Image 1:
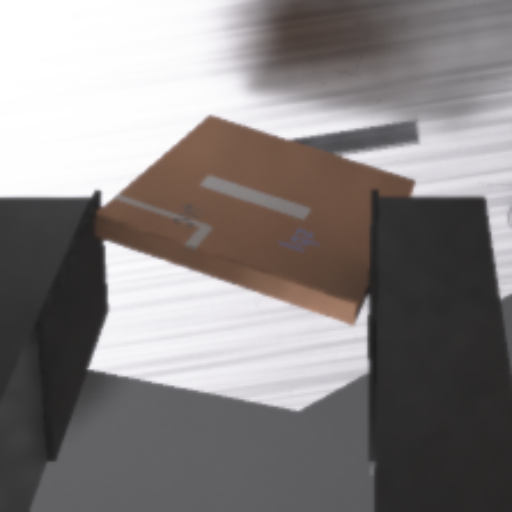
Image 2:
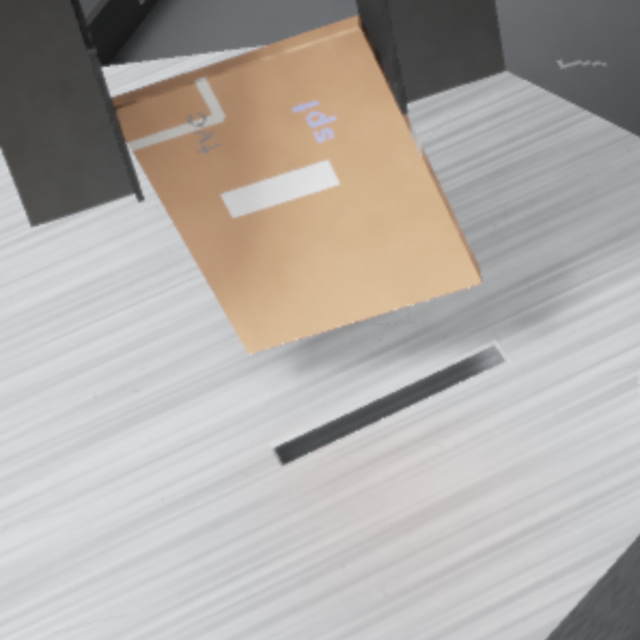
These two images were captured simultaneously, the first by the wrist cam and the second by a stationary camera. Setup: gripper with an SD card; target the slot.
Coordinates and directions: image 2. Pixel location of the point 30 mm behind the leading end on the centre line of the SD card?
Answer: (241, 79)
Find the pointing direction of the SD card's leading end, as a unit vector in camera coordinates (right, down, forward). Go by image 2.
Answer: [0.35, 0.75, 0.56]
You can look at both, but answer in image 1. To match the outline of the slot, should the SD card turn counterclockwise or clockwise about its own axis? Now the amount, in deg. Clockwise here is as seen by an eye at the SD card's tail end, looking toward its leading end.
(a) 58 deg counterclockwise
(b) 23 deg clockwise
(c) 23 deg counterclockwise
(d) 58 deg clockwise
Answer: c
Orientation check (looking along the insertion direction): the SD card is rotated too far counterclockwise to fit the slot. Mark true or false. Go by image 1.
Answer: False
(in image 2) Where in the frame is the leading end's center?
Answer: (364, 313)
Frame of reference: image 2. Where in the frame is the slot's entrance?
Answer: (390, 402)
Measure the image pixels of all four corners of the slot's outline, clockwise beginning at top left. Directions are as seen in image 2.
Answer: (272, 445), (494, 342), (505, 359), (282, 463)
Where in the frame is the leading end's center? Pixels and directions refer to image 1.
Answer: (309, 155)
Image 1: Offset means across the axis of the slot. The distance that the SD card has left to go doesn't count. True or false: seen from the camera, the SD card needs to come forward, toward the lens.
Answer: False
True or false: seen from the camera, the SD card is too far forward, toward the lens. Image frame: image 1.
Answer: True
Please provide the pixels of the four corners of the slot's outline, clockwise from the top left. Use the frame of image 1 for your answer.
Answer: (210, 153), (415, 122), (418, 141), (214, 172)
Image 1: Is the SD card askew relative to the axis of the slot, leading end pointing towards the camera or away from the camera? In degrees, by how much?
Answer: away, 9 deg
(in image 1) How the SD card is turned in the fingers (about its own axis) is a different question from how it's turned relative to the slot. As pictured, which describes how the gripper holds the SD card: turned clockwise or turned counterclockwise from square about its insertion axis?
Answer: It's held turned clockwise from square.
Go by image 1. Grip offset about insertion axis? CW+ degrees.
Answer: +15°
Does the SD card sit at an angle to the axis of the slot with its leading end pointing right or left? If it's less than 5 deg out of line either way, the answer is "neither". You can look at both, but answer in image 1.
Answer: right
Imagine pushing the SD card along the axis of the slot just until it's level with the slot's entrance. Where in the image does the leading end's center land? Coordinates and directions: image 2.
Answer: (376, 375)
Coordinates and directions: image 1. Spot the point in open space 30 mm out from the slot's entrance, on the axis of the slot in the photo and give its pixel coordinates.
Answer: (305, 295)
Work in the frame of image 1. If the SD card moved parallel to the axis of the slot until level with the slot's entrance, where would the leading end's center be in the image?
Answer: (312, 117)
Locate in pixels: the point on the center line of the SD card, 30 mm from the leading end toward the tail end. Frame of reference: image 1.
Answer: (228, 260)
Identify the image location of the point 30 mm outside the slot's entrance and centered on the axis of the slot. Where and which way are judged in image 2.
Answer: (348, 189)
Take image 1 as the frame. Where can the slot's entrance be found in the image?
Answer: (314, 147)
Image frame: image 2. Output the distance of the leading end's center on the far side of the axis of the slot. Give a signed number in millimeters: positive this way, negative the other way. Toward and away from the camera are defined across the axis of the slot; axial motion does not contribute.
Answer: +4
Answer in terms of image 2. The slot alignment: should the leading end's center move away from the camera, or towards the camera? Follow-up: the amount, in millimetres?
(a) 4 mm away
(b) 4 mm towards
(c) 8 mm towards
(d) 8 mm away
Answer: b
